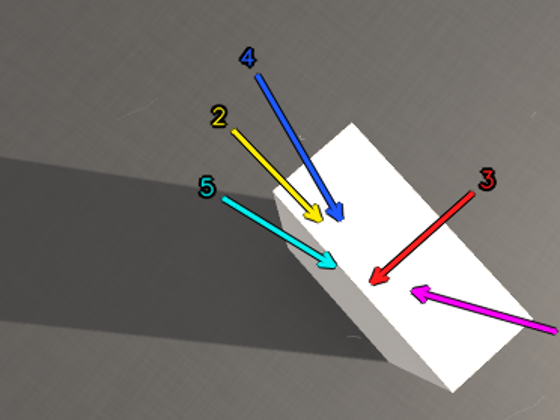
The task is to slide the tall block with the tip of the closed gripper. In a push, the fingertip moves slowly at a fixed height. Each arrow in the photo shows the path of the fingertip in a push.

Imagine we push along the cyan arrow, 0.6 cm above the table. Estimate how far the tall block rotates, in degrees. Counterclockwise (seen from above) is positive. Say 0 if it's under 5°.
0

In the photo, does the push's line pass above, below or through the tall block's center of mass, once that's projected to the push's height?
Through it

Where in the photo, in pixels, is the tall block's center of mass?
[375, 273]
